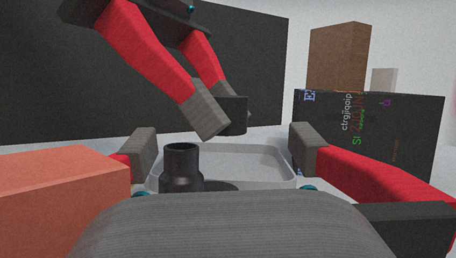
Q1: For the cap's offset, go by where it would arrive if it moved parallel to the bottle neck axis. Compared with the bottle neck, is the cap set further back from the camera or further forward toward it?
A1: Further forward

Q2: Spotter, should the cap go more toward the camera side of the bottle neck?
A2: No

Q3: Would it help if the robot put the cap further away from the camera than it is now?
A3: Yes

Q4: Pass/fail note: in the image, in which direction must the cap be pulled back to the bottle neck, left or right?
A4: Left

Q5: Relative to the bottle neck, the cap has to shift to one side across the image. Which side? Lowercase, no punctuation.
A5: left

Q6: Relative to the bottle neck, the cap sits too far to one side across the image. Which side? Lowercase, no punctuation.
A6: right
